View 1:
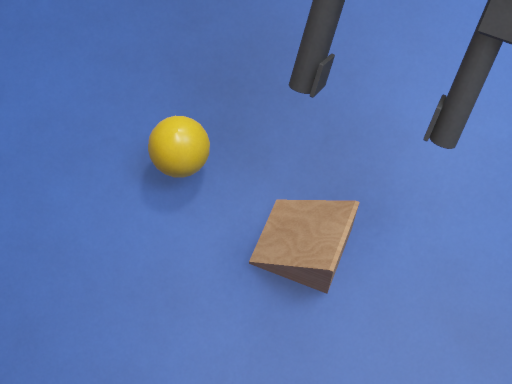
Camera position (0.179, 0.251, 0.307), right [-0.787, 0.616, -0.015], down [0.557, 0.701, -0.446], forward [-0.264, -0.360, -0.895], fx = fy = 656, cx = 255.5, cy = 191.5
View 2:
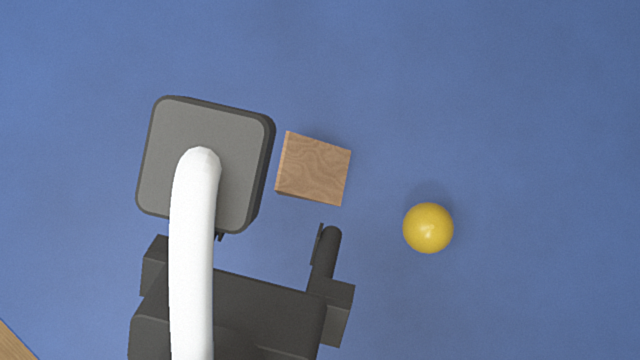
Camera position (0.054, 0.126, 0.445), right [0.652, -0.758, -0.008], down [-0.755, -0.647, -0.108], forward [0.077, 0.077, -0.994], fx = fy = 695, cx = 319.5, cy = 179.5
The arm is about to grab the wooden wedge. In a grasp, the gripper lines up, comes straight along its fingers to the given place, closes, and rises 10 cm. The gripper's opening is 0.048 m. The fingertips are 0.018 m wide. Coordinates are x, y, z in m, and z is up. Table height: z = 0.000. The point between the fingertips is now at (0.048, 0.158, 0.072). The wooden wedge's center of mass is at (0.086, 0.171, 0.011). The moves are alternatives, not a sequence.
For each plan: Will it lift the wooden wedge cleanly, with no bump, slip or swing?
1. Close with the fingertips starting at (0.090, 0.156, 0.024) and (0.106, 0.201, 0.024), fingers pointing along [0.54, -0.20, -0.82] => No.
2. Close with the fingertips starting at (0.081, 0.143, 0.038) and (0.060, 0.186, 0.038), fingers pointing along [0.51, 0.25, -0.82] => No.
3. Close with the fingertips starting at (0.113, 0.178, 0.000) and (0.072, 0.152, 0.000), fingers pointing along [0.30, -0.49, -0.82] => No.
